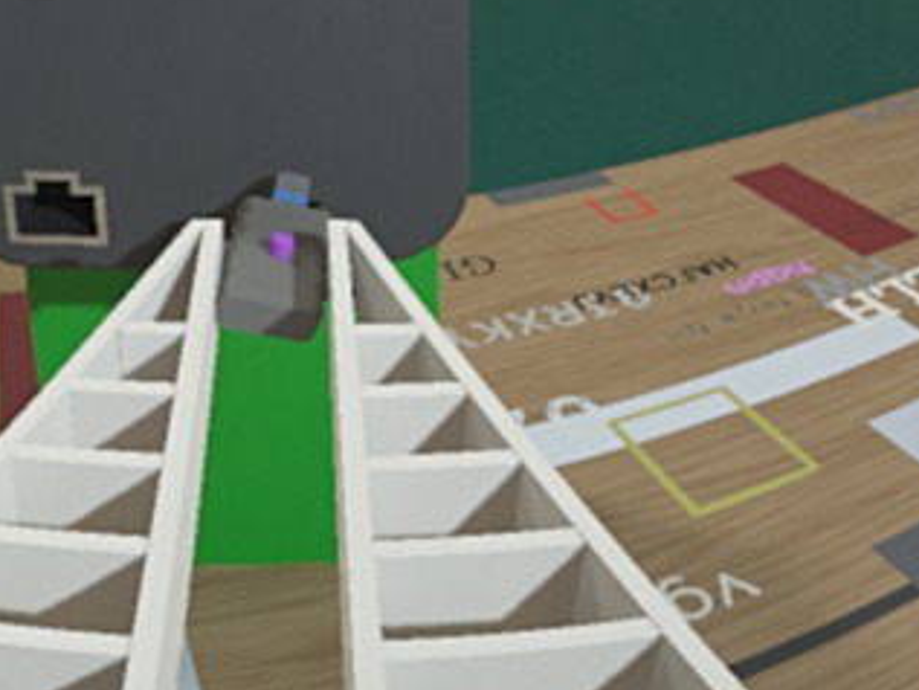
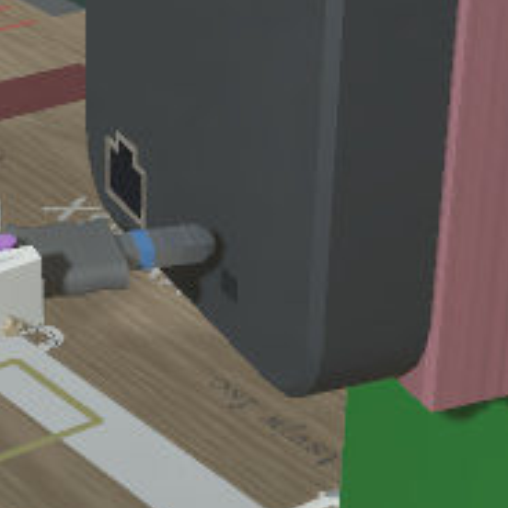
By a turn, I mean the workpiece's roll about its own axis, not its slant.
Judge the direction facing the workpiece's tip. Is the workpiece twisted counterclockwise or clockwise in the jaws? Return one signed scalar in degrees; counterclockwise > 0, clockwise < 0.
11
